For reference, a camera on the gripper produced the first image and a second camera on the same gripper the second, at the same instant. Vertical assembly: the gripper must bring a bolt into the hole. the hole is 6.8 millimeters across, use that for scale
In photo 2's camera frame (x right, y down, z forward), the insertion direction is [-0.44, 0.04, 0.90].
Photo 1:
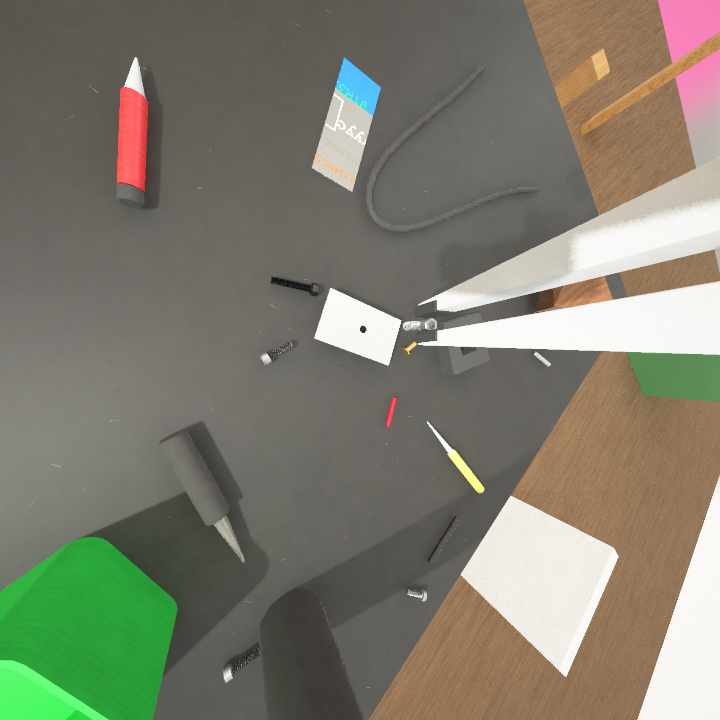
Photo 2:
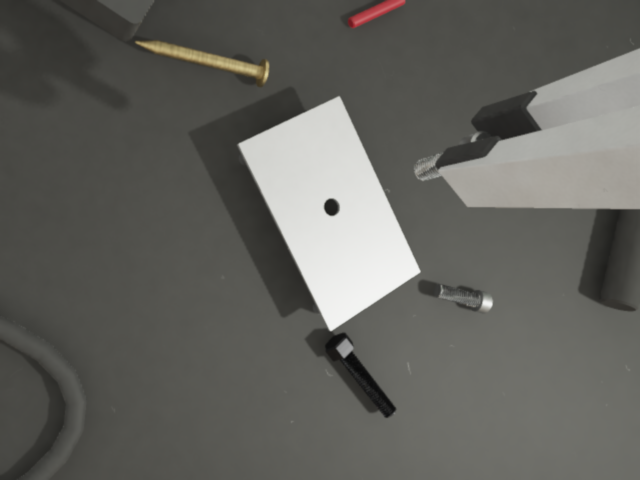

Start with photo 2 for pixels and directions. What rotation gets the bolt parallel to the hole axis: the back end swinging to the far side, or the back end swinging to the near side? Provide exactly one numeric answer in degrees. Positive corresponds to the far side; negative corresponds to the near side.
-4
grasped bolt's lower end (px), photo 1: (406, 325)
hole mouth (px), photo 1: (363, 329)
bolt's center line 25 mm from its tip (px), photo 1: (431, 325)
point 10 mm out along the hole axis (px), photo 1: (368, 328)
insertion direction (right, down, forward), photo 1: [-0.43, -0.01, 0.90]
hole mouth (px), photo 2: (331, 207)
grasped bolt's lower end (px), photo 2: (421, 170)
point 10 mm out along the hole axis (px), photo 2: (345, 204)
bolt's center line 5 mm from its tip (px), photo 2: (433, 166)
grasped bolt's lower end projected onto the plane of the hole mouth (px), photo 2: (328, 193)
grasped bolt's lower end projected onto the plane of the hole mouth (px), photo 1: (367, 332)
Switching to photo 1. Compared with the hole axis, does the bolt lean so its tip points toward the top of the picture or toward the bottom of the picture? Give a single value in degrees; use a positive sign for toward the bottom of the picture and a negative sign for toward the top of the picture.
-5
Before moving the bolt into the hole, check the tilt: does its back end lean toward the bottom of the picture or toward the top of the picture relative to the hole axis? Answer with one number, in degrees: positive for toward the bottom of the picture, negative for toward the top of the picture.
5
